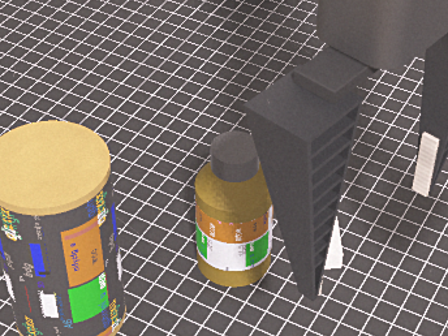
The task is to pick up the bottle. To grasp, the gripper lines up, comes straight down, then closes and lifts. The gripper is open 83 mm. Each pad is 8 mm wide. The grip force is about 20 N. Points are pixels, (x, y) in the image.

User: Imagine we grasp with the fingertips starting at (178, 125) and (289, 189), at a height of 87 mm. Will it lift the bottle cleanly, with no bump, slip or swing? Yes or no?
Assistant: Yes
